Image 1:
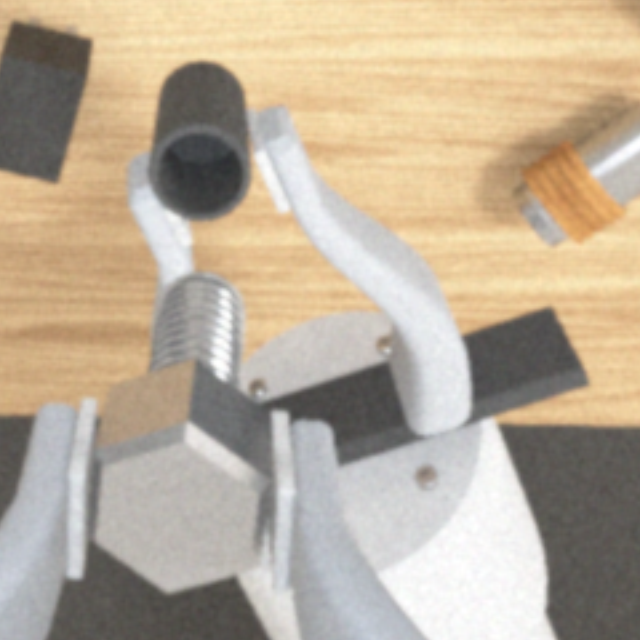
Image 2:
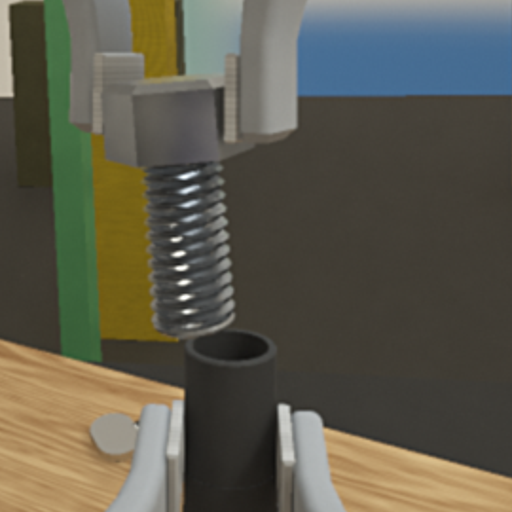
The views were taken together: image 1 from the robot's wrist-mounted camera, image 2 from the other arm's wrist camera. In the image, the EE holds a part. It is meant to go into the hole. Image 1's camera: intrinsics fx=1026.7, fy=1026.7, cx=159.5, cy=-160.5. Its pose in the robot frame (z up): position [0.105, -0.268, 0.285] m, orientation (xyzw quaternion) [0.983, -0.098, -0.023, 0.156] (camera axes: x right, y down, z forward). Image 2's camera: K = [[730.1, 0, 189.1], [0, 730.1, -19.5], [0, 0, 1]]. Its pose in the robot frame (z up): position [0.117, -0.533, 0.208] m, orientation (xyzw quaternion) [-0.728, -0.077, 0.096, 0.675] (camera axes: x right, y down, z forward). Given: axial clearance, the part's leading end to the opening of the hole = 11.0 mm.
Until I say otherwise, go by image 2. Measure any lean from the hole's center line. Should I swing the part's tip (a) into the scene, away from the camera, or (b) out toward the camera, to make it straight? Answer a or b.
b
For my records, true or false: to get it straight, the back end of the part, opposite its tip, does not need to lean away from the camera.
False
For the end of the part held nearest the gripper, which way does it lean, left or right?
left
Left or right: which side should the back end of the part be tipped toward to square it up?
Right
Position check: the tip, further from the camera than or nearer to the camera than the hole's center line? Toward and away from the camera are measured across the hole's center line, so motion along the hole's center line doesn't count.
nearer
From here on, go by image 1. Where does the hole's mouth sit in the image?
(200, 174)
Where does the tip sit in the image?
(203, 307)
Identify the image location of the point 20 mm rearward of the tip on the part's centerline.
(193, 386)
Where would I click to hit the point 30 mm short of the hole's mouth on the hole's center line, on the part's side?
(197, 259)
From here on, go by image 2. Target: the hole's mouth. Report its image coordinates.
(230, 345)
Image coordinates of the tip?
(194, 322)
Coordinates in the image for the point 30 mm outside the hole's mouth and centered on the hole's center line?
(230, 200)
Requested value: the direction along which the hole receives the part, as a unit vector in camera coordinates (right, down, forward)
[-0.01, 0.99, -0.11]
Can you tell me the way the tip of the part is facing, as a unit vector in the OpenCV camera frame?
[0.08, 0.99, -0.08]
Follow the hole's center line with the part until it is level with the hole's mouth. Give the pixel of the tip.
(193, 383)
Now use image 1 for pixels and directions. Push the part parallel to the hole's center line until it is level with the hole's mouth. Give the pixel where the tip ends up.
(203, 274)
